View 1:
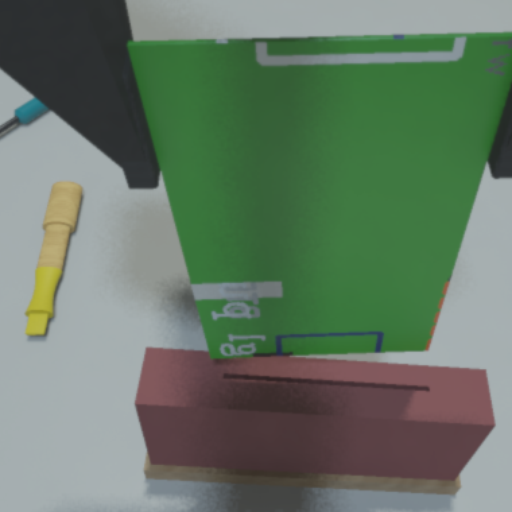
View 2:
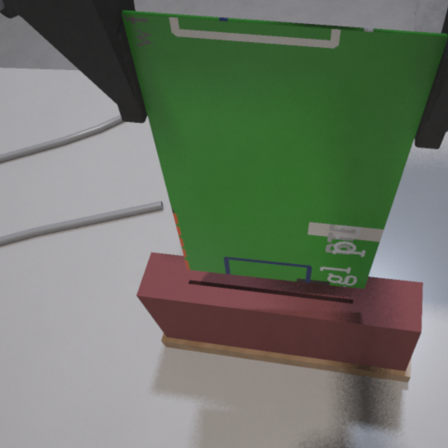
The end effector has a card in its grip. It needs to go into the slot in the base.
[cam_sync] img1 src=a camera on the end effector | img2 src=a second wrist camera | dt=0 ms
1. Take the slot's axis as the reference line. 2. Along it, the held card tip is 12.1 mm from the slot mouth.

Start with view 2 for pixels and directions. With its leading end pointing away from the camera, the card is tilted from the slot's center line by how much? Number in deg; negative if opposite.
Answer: -0.7

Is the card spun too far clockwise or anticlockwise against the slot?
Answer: anticlockwise

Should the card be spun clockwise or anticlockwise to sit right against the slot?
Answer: clockwise

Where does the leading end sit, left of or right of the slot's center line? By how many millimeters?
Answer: right, 2.8 mm

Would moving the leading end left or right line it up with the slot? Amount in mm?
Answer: left, 2.8 mm

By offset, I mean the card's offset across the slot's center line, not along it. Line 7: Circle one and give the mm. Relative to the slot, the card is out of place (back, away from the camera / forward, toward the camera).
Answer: Forward, toward the camera, 2.1 mm

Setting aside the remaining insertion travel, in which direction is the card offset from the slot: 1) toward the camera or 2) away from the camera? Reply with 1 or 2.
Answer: 1

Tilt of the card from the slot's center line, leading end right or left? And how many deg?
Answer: left, 6.0°

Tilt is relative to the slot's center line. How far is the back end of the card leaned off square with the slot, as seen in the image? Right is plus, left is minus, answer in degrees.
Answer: 6.0°
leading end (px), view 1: [319, 353]
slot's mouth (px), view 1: [327, 382]
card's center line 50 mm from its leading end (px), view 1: [323, 217]
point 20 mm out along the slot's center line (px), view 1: [337, 340]
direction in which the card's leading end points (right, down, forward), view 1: [0.00, 0.56, 0.83]
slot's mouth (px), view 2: [268, 291]
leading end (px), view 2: [274, 278]
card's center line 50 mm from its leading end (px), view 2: [277, 168]
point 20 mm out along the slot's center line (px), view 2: [261, 261]
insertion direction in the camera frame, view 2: [0.10, 0.53, 0.84]
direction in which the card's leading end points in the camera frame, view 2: [0.00, 0.56, 0.83]
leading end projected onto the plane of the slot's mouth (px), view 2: [278, 295]
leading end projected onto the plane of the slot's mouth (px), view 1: [314, 378]
